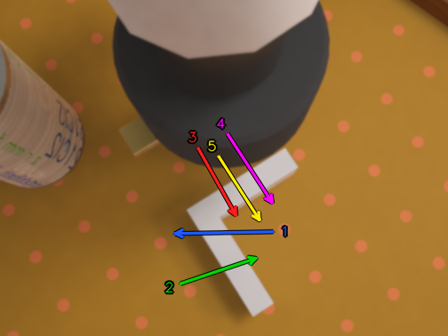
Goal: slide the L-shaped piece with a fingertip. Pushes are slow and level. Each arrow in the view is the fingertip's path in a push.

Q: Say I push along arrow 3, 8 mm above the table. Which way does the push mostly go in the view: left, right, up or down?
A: down

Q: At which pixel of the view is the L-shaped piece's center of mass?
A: (239, 224)

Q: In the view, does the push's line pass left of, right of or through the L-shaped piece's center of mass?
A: Through it

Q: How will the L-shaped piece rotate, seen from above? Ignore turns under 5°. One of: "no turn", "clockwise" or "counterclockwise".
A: no turn
